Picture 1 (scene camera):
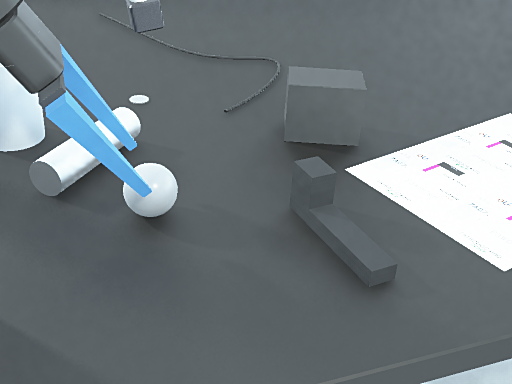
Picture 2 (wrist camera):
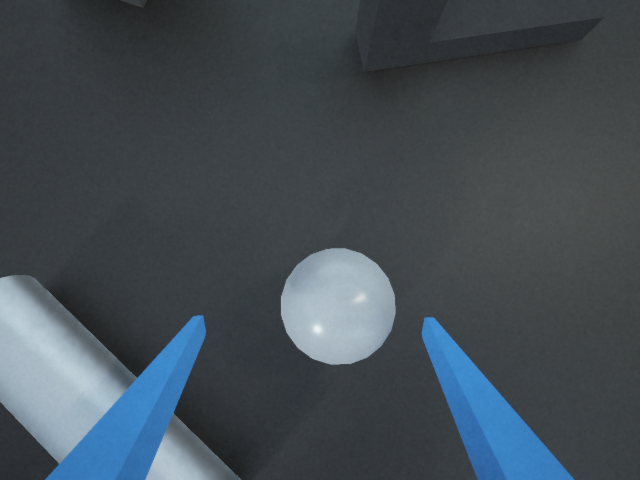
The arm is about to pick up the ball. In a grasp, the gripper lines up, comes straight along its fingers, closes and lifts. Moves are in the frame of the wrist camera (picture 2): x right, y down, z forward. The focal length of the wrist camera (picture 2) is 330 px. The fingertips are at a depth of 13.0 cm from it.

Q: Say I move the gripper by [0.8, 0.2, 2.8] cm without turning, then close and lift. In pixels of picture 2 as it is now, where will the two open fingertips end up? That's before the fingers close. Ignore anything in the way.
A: [241, 312] and [421, 314]

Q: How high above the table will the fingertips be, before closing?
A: 1.5 cm

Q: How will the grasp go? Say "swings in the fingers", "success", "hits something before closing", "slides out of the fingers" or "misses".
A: success

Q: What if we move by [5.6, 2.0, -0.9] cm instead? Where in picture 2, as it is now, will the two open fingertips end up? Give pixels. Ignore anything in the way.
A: [350, 384] and [584, 385]

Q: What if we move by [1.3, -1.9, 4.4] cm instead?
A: [258, 266] and [422, 268]

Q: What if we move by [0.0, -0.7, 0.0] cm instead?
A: [204, 304] and [423, 306]

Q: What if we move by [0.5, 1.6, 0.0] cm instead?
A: [216, 364] and [435, 365]

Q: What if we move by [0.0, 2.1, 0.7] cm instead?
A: [210, 370] and [417, 371]

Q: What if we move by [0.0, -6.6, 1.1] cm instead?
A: [214, 162] and [414, 164]
